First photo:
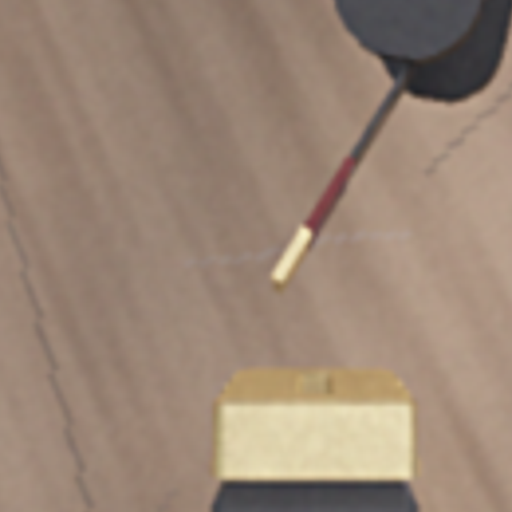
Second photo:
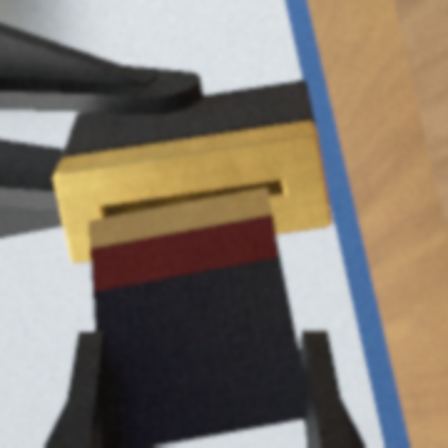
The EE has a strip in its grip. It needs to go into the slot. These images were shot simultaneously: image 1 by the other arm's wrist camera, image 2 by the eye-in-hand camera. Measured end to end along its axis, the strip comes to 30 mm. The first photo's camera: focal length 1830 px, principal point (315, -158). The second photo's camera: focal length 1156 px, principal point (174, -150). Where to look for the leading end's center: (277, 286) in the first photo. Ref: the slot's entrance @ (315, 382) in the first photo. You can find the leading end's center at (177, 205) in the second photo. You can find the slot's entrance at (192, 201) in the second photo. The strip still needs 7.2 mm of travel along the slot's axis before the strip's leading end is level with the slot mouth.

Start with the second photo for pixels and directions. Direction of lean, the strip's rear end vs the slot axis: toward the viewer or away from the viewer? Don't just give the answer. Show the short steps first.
Leading end at (177, 205)
20 mm back along its center line: (196, 352)
If it were straight, that would be at (170, 283)
The difference has a component of 80.6 px away from the viewer
At about 8.02 px/mm, that's 80.6 / 8.02 = 10.0 mm
Its rear end leans asin(10.0 / 20) = 30° that way, so its leading end points toward the viewer
=> away

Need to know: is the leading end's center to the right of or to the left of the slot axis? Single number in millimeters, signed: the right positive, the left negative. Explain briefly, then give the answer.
Leading end at (177, 205), slot at (192, 201)
Gap along the axis ≈ 7.2 mm
Pushed straight in, it lands at (180, 182)
Its miss has a component of 13.9 px to the left
Scale that way ≈ 7.28 px/mm
Offset = 13.9 / 7.28 = 1.9 mm
=> -1.9

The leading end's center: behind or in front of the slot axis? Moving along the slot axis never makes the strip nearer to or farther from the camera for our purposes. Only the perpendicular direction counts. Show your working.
The second photo: leading end at (177, 205), slot at (192, 201)
The first photo: leading end at (277, 286), slot at (315, 382)
Let g be the gap along the axis, d the offset away from the second photo's camera, and s the offset to the right in the second photo
s ≈ -1.9 mm
In the second photo it looks 0.7 mm out along the axis: 0.42 g + 0.91 d + 0.01 s = 0.7
In the first photo it looks 7.1 mm out along the axis: 1.0 g - 0.01 d + 0.06 s = 7.1
Solving: g = 7.2 mm, d = -2.5 mm
=> in front

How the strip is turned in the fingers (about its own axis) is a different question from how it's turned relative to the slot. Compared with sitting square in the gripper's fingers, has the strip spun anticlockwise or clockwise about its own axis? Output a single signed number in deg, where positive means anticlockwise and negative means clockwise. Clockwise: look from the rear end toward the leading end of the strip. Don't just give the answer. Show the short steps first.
Across its leading end, its midline runs from (90, 222) to (265, 189)
Square in the fingers, that would run from (88, 215) to (266, 196)
So it's rolled about 8° anticlockwise
=> +8

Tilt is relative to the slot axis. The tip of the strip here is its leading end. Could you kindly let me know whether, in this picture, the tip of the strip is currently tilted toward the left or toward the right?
The tip is tilted toward the left.

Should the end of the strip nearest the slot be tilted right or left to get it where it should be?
right
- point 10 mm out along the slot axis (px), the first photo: (315, 248)
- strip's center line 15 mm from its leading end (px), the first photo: (379, 120)
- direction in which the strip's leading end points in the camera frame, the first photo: [-0.53, 0.81, -0.24]
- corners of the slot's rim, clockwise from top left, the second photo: (101, 207), (282, 180), (284, 194), (104, 221)
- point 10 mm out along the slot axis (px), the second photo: (190, 235)
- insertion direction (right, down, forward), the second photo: [0.04, -0.14, 0.99]
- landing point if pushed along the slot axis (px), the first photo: (276, 383)

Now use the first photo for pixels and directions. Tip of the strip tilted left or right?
Left

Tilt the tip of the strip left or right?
Right
